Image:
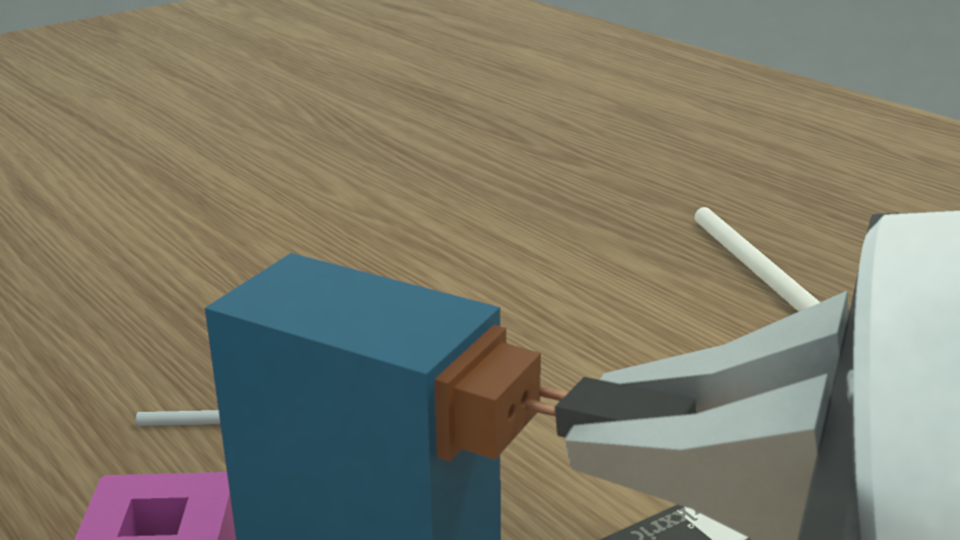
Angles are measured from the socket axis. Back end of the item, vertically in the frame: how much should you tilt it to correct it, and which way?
4°, down
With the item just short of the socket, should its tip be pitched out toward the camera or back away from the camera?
Out toward the camera
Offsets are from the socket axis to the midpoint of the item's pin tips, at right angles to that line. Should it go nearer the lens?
Yes
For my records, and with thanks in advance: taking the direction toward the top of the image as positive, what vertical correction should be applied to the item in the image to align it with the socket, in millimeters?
-2 mm
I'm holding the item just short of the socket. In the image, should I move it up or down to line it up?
down
